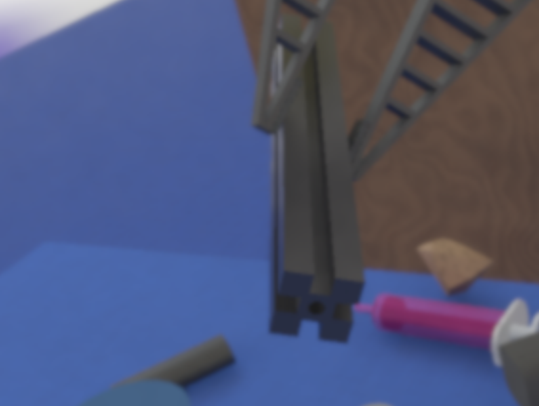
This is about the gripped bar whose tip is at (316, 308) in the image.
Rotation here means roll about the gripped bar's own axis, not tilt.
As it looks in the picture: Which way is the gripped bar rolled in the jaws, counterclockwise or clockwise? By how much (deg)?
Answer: Counterclockwise, 23°
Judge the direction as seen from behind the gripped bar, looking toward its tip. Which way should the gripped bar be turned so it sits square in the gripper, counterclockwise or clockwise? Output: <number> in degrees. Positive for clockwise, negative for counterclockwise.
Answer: -23
